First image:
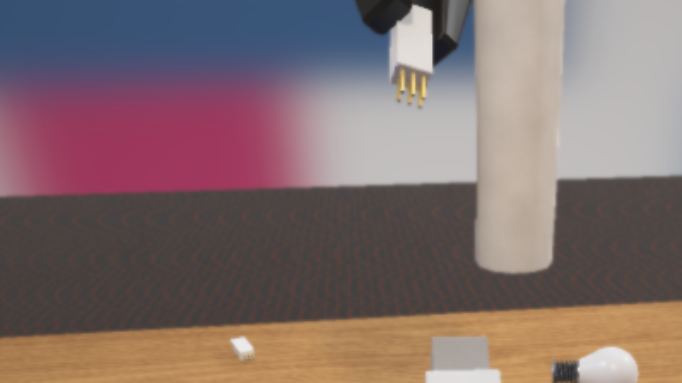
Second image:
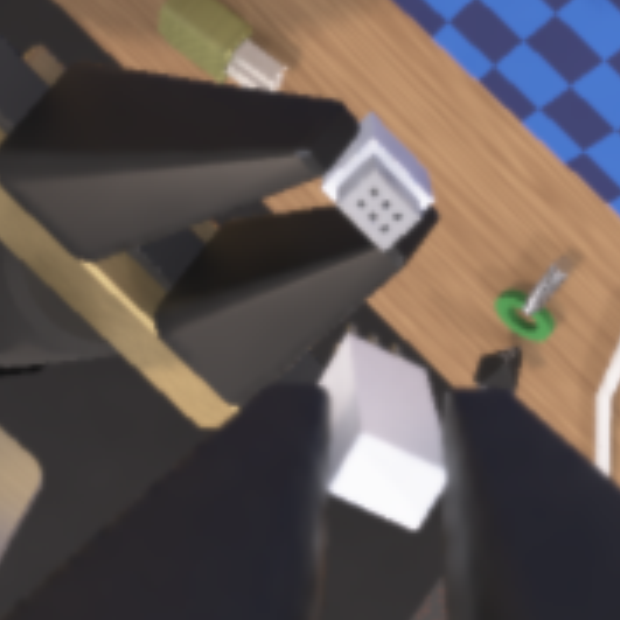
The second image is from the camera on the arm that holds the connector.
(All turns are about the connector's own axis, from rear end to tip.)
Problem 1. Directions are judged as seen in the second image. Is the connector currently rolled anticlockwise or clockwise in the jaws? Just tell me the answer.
Clockwise
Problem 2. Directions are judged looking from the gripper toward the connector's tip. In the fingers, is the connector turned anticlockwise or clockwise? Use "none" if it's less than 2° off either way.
Clockwise
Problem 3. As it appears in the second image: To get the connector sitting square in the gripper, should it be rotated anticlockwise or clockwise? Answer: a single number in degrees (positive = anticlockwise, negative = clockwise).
27.4
